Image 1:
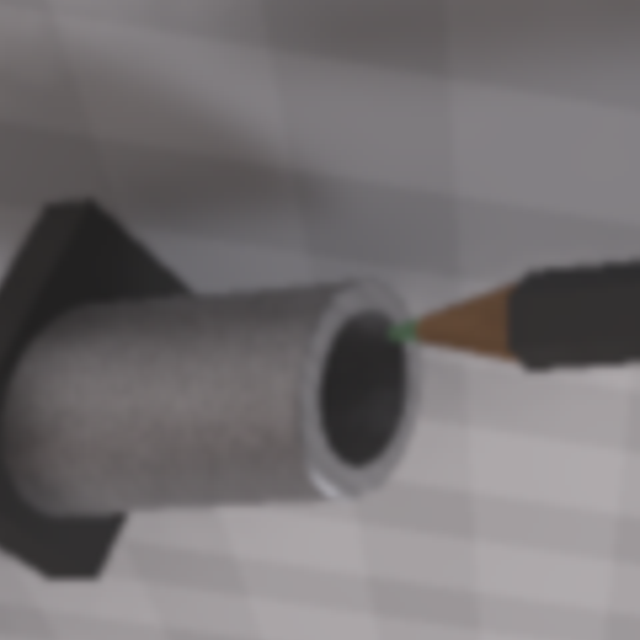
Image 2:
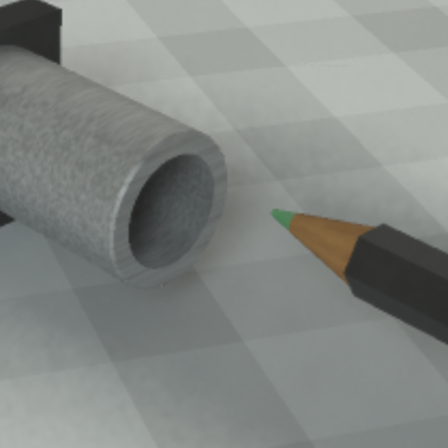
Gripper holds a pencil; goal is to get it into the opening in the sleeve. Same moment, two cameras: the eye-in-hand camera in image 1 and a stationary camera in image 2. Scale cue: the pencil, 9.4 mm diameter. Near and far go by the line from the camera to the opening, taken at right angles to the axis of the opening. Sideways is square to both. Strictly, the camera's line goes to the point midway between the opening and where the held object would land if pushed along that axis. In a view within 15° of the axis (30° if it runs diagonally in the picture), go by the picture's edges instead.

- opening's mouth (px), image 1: (365, 386)
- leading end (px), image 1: (390, 332)
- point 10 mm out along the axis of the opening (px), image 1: (451, 380)
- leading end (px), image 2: (273, 212)
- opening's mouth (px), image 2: (172, 211)
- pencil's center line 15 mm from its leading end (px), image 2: (368, 259)
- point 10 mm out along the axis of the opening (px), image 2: (230, 242)
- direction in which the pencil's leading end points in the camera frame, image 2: [-0.67, -0.27, 0.69]
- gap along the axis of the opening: 8 mm
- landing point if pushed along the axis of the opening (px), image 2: (224, 188)
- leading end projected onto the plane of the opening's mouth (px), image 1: (317, 338)
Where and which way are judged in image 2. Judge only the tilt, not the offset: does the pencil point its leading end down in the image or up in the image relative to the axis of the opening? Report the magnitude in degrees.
0 deg
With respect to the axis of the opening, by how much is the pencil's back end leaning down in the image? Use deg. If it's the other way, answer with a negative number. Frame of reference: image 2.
0
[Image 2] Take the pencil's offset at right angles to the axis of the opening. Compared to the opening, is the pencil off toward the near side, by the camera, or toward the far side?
Toward the far side, 8 mm.
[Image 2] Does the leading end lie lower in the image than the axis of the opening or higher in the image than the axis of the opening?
higher
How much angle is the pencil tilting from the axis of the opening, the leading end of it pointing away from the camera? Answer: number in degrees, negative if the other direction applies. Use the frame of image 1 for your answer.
0
